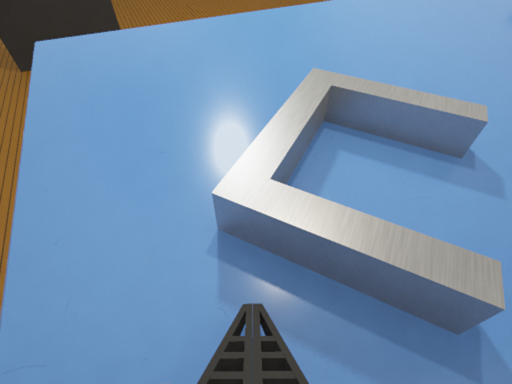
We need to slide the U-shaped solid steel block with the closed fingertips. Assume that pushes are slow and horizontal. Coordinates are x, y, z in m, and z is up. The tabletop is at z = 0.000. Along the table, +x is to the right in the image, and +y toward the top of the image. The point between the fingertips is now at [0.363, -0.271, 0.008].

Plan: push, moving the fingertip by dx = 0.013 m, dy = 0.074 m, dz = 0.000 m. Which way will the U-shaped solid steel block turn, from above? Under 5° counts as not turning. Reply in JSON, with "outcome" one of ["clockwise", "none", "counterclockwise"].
{"outcome": "clockwise"}
